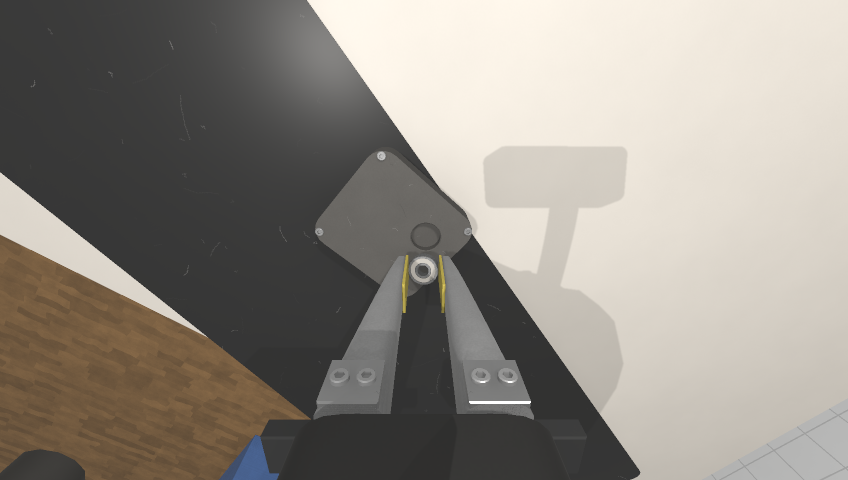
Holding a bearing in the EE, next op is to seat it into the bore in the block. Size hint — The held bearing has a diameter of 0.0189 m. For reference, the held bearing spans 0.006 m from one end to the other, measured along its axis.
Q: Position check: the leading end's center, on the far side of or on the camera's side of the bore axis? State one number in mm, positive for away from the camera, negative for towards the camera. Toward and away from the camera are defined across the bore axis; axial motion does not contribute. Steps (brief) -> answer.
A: Leading end at (424, 267), bore at (425, 237)
Gap along the axis ≈ 11.2 mm
Pushed straight in, it lands at (424, 259)
Its miss has a component of 22.3 px away from the camera
Scale that way ≈ 1.37 px/mm
Offset = 22.3 / 1.37 = 16.3 mm
Final answer: 16.3
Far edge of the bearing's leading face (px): (424, 281)
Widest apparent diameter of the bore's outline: 29 px
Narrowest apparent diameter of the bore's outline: 27 px
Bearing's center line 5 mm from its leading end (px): (423, 270)
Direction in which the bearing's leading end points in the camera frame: [0.16, -0.25, 0.95]
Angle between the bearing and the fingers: 11°
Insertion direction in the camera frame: [-0.01, -0.40, 0.92]
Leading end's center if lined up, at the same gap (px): (426, 244)
